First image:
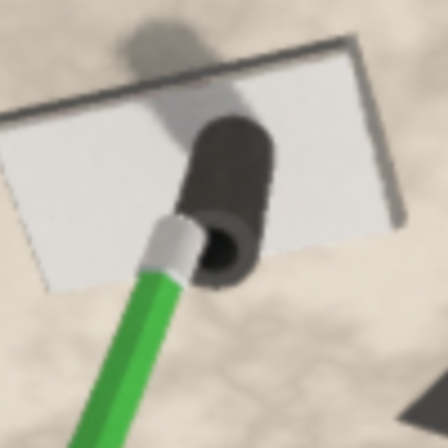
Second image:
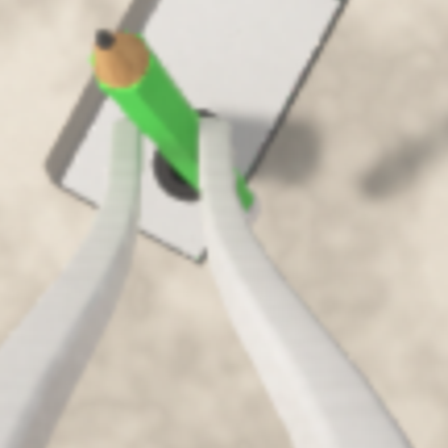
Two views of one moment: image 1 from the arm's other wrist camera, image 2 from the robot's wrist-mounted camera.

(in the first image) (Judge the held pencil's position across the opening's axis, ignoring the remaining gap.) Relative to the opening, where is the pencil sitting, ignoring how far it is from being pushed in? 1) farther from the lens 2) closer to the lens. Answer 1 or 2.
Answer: 2
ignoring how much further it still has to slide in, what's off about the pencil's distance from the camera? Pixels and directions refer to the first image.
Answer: it's too close
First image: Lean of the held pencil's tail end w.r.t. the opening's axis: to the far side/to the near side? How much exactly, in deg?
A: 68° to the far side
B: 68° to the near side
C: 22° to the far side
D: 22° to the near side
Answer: C
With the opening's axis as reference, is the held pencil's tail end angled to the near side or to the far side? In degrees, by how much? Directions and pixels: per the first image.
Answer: 22° to the far side
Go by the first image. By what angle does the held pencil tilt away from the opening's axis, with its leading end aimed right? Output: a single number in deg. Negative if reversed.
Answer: 4
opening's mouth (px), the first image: (211, 250)
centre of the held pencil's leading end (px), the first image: (181, 227)
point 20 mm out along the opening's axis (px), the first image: (195, 317)
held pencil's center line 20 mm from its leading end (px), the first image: (141, 331)
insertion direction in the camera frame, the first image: [0.26, -0.34, 0.90]
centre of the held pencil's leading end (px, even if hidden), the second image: (242, 209)
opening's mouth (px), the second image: (190, 165)
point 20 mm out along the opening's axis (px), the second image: (186, 182)
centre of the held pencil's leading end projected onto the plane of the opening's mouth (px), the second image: (242, 195)
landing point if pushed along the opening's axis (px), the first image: (193, 183)
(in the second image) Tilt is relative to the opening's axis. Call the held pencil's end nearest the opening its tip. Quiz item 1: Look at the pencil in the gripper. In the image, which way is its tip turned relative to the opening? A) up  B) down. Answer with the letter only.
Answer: B
